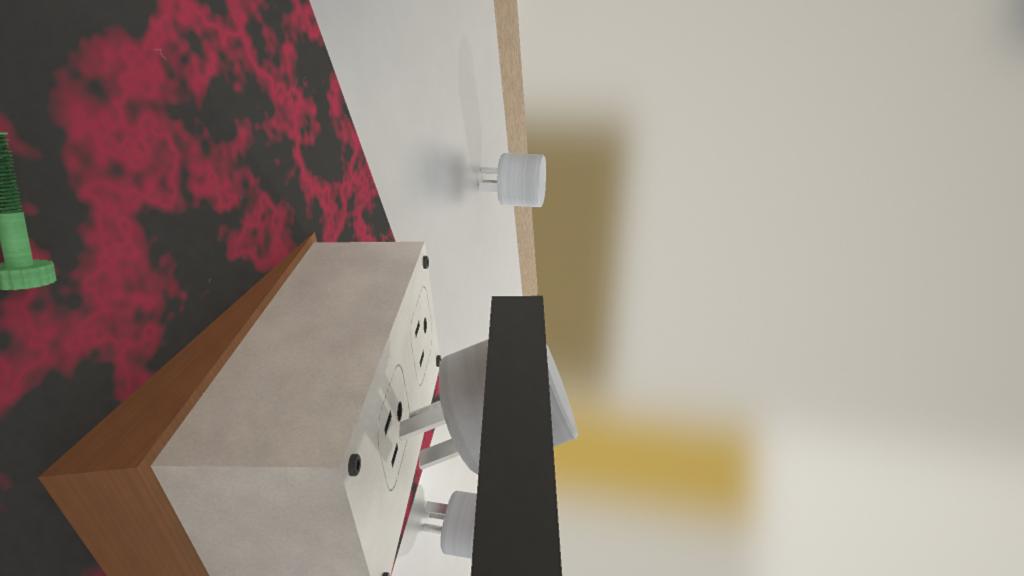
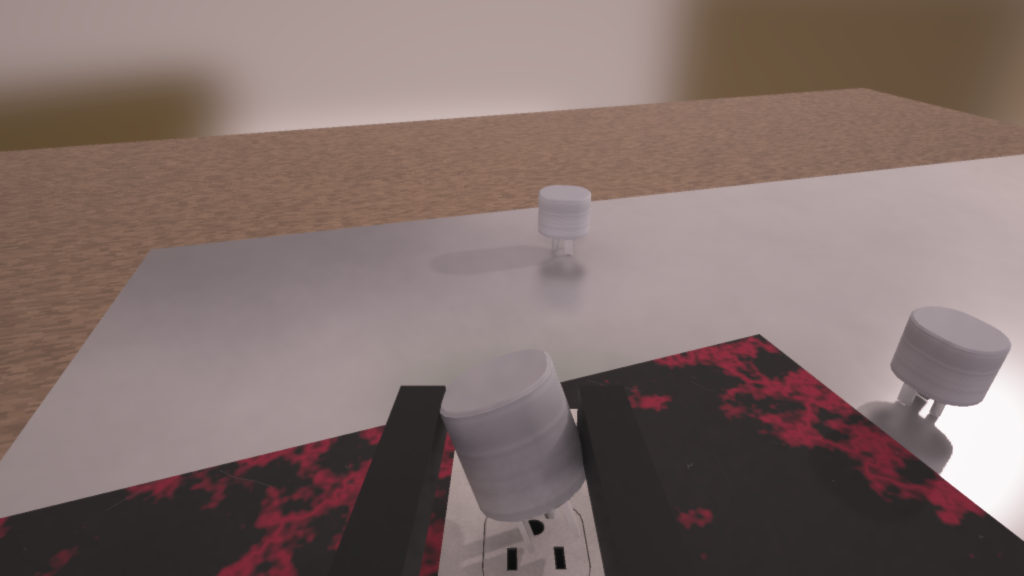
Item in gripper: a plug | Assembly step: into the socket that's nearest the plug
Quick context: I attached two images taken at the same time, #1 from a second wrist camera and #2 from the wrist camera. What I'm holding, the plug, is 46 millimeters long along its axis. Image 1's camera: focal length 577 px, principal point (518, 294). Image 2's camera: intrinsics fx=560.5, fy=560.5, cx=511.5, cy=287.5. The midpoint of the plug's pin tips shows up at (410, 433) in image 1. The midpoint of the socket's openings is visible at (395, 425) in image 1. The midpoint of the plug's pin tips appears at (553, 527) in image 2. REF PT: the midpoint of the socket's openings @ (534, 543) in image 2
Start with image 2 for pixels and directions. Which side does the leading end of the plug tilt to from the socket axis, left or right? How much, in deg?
Right, 20 degrees

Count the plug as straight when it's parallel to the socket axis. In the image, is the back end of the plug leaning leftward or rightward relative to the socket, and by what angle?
Leftward, 20°

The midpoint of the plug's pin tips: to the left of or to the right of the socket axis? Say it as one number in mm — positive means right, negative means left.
5.2

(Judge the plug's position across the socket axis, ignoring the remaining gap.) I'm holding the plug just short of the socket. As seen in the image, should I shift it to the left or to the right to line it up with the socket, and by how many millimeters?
To the left, 5.2 mm

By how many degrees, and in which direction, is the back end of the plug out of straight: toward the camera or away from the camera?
9°, away from the camera

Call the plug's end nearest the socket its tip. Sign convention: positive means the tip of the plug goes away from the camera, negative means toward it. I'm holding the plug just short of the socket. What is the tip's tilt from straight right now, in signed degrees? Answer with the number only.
-9

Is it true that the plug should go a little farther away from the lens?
No

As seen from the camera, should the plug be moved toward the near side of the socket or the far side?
near
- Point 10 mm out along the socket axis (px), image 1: (430, 426)
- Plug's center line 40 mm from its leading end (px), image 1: (536, 384)
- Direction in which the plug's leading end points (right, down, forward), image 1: [-0.92, 0.37, 0.08]
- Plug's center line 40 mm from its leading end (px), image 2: (503, 399)
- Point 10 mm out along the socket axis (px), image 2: (534, 514)
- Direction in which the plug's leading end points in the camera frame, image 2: [0.35, 0.92, 0.17]
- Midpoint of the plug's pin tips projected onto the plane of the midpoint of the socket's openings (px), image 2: (553, 537)
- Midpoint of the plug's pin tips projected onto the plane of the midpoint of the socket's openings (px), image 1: (399, 433)

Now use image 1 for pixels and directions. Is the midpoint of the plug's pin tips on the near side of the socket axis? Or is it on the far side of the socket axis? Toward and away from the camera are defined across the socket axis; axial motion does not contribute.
Far side
